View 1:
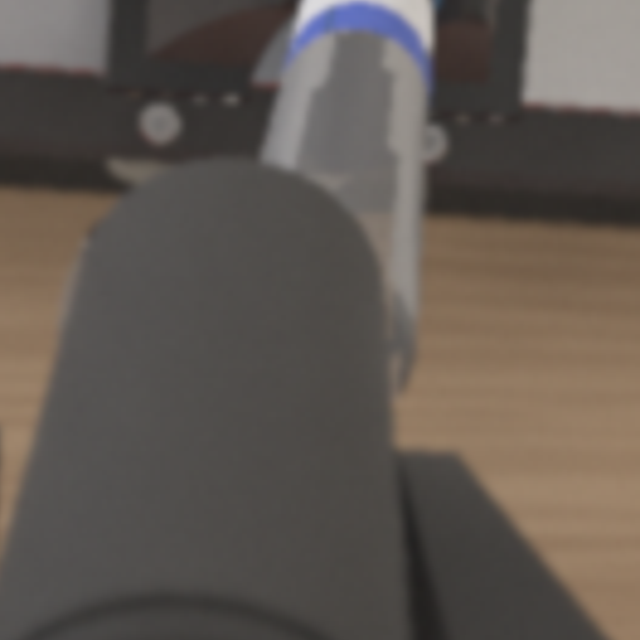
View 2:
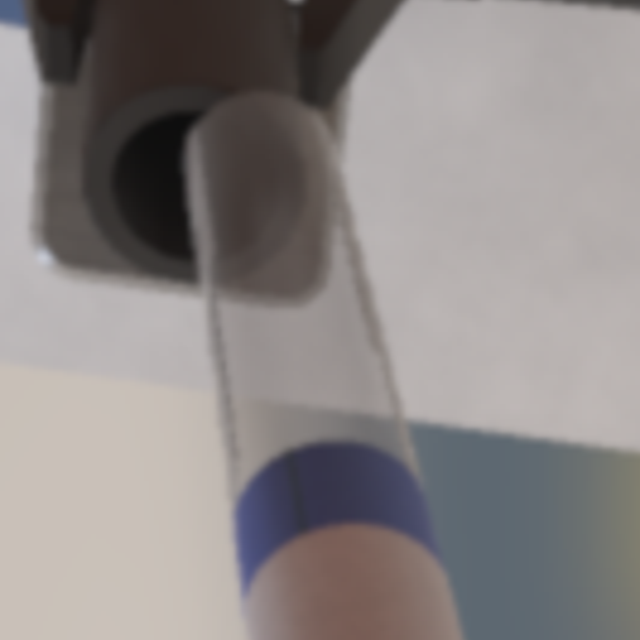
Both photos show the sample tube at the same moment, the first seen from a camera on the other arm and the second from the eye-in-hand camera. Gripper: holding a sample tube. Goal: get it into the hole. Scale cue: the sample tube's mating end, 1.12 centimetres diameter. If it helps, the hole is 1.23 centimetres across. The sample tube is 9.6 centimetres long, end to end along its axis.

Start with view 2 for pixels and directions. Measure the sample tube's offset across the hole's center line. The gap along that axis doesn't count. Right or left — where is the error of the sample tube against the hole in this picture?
Right

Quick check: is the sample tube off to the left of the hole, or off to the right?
It's off to the right.

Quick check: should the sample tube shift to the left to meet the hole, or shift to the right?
It should shift to the left.

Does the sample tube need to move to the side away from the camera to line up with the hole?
Yes

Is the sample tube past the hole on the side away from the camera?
No

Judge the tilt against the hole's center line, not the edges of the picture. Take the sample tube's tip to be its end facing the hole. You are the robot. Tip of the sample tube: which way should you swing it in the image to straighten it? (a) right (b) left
a
